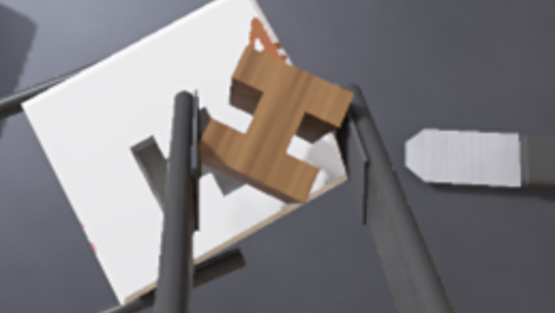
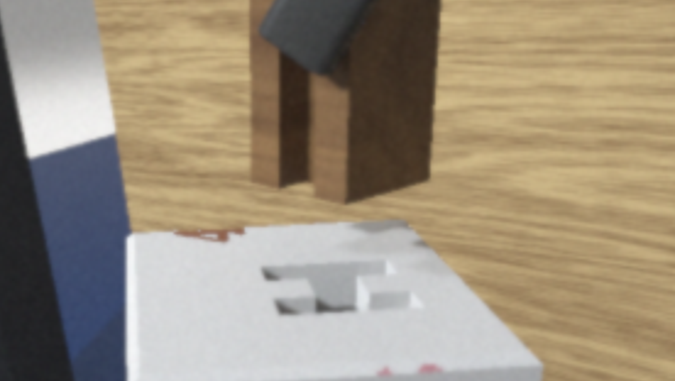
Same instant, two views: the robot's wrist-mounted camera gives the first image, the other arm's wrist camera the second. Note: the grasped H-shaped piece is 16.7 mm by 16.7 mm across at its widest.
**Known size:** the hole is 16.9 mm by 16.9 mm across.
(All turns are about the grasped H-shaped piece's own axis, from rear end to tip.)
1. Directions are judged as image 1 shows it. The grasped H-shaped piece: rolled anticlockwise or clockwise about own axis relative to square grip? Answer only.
clockwise
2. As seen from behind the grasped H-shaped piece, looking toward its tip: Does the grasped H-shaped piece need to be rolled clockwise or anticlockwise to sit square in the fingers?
anticlockwise
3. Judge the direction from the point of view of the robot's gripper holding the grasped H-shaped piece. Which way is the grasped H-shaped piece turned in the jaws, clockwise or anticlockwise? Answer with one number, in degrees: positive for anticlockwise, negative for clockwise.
-27.6
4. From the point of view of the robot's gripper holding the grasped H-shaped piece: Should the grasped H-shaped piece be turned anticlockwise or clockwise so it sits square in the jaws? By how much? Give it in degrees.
27.6° anticlockwise
